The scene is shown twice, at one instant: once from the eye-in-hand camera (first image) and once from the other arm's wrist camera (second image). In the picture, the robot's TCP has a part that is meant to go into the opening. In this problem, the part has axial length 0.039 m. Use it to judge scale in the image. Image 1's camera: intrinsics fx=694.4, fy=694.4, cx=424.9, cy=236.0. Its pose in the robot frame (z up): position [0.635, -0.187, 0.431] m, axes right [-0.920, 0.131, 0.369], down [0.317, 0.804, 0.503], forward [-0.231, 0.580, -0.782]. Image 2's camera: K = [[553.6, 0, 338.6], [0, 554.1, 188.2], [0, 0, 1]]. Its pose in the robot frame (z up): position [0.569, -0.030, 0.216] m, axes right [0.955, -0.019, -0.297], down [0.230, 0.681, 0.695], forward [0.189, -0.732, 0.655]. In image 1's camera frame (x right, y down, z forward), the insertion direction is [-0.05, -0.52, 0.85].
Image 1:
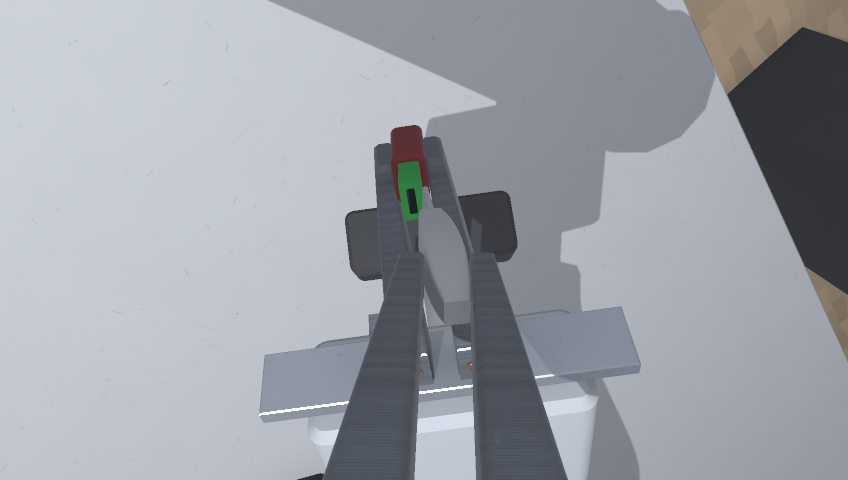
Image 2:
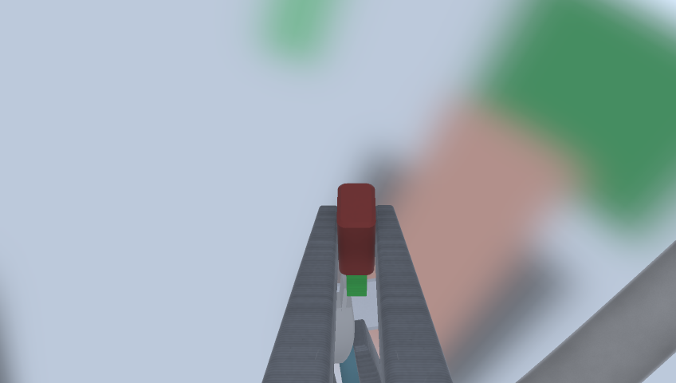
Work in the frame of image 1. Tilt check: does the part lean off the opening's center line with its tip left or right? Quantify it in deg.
5° left

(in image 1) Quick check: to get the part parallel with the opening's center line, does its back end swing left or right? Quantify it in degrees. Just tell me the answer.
5° left

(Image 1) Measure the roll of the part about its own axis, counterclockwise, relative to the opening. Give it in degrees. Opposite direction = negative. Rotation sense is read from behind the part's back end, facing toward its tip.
-7

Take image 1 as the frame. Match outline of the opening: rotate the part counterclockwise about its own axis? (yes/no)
yes

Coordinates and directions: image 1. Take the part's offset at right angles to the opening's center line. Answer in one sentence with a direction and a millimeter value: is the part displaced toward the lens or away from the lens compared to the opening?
It is displaced 1.9 mm toward the lens.
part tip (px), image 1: [424, 197]
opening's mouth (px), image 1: [412, 201]
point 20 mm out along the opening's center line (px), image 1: [415, 253]
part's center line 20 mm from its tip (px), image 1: [439, 249]
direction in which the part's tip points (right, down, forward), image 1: [-0.13, -0.51, 0.85]
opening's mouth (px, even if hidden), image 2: [356, 280]
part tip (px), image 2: [344, 279]
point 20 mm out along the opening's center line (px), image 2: [356, 323]
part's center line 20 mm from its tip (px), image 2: [339, 322]
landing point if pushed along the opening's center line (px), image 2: [344, 274]
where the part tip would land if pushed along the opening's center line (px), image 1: [424, 192]
